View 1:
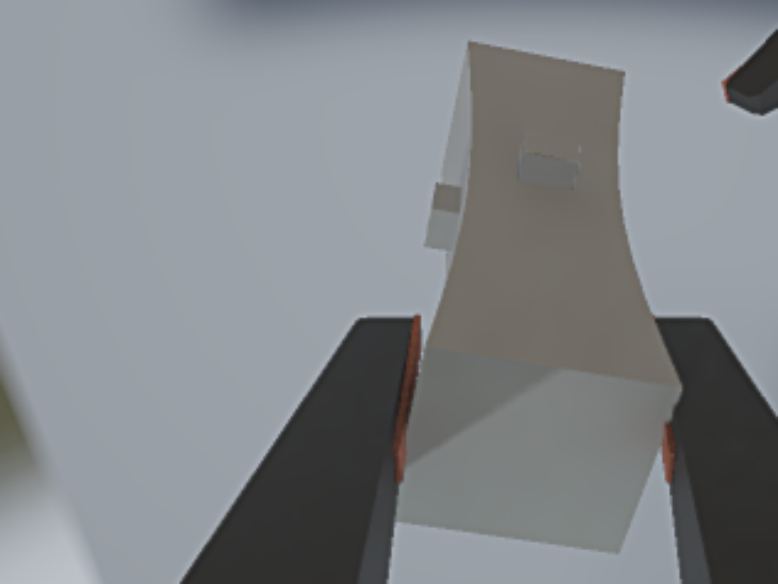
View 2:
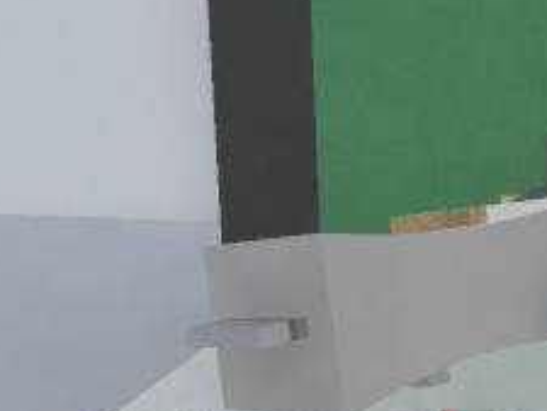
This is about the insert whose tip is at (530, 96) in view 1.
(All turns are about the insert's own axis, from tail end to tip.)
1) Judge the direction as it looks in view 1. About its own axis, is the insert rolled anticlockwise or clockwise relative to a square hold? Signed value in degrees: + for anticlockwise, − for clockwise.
-12.1
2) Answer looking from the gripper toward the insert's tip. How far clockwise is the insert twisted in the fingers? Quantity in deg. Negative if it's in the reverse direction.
12.1
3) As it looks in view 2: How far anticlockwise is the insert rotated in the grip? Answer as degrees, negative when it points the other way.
12.1
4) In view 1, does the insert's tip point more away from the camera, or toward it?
Away
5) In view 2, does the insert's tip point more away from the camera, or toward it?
Toward
